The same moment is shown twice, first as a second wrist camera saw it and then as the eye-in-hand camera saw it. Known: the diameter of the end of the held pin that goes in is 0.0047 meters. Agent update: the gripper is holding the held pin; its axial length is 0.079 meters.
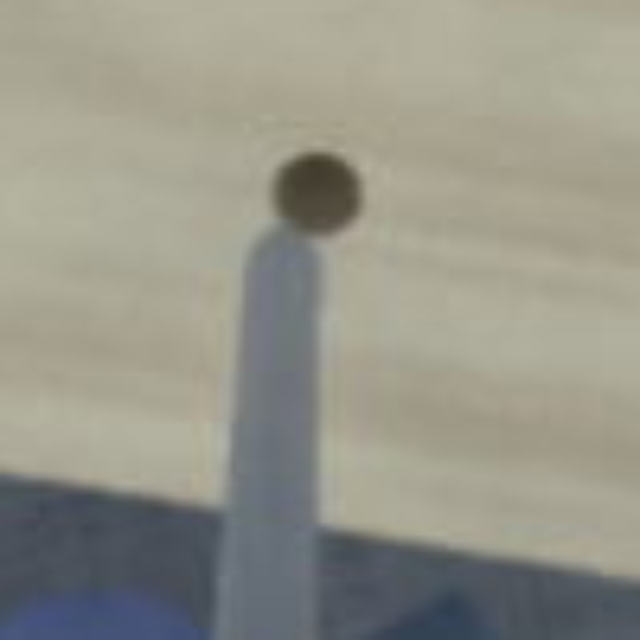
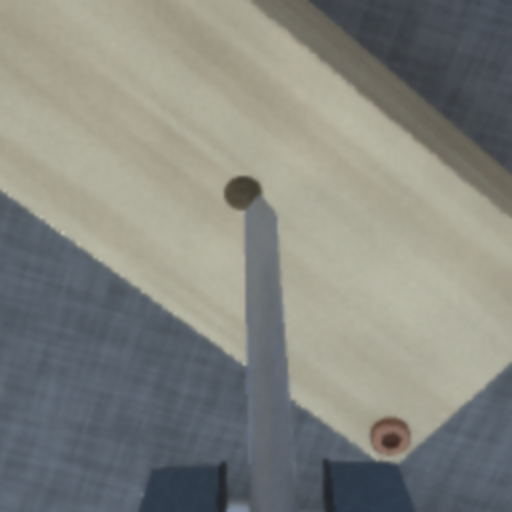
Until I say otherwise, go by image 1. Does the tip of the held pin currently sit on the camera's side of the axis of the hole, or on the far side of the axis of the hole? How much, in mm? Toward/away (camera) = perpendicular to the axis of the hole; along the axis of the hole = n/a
far side, 1.4 mm
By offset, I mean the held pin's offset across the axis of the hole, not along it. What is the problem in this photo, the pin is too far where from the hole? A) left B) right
A
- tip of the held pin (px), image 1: (285,223)
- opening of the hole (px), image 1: (316,195)
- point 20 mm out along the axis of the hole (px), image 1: (314,322)
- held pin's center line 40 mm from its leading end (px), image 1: (270,522)
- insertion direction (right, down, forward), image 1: [0.05, -0.31, 0.95]
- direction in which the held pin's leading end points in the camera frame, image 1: [0.05, -0.31, 0.95]
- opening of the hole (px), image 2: (243,193)
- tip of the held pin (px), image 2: (259,196)
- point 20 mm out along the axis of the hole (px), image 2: (244,257)
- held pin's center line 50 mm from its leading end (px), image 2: (268,395)
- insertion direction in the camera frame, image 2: [-0.02, -0.43, 0.90]
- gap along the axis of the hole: 1.4 mm
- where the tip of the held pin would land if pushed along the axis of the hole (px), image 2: (259,192)
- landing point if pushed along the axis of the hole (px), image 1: (285,214)
